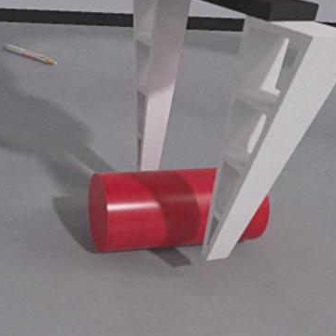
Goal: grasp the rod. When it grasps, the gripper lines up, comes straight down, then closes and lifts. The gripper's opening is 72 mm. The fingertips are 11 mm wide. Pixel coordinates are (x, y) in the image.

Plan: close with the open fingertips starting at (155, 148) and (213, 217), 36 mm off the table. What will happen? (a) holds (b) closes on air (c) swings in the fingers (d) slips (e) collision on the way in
d
